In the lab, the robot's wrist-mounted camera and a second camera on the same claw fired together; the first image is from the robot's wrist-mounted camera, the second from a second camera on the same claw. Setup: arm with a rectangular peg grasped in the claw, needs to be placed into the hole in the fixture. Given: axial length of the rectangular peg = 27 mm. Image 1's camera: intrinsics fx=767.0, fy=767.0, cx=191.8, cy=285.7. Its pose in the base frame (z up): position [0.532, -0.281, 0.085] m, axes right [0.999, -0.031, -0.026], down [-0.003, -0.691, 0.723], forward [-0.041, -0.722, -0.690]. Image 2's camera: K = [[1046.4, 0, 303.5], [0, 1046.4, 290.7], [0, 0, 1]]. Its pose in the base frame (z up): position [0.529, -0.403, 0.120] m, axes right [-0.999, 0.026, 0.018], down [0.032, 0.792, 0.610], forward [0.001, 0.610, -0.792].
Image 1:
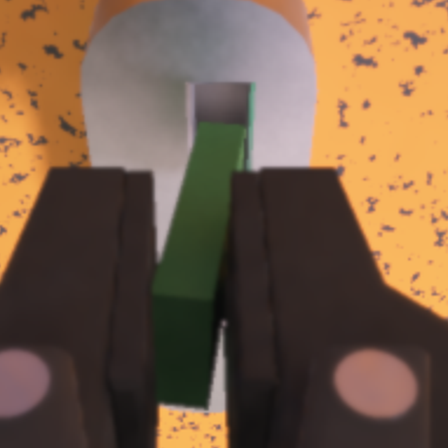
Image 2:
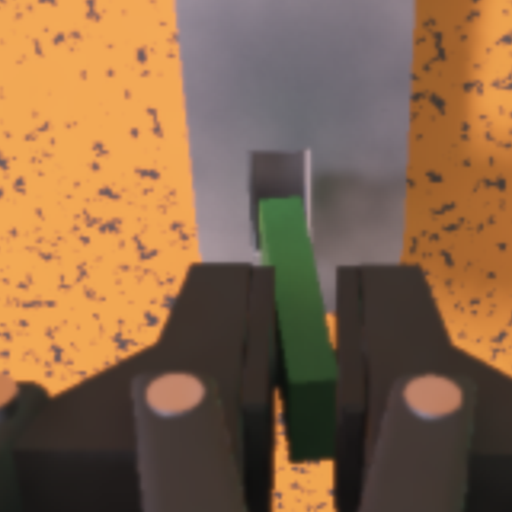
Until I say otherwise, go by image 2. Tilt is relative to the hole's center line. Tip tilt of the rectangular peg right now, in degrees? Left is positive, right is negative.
+7°
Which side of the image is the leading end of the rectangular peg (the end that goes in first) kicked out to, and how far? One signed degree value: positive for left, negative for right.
7°
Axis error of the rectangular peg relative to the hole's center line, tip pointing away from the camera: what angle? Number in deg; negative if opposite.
-6
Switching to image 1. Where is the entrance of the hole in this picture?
(220,141)
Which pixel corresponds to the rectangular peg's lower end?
(220,176)
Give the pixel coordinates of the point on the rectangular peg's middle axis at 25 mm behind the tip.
(185,334)
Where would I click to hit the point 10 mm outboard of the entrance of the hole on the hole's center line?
(220,197)
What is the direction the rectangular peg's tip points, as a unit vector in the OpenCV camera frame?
[0.14, -0.64, 0.76]
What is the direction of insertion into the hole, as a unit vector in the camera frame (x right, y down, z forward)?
[0.03, -0.72, 0.69]
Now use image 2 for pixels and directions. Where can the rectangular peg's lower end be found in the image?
(280,240)
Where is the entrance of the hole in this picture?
(280,205)
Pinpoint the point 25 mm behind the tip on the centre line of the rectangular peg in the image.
(310,404)
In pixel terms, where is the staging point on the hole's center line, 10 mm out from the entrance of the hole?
(280,252)
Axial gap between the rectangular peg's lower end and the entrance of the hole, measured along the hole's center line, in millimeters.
6.9 mm
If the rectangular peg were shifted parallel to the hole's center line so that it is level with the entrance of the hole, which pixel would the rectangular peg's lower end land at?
(280,207)
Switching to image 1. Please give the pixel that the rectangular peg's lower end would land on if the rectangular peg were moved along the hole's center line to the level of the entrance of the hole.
(220,138)
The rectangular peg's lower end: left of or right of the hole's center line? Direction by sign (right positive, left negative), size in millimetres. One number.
0.0
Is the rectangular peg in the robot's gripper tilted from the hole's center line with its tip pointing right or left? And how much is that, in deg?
right, 7°
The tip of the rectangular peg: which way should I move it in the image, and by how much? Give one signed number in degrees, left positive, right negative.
7°
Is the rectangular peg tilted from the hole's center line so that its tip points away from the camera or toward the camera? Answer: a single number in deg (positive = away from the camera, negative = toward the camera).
6
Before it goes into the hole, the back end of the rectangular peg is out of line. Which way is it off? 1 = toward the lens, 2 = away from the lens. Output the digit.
1
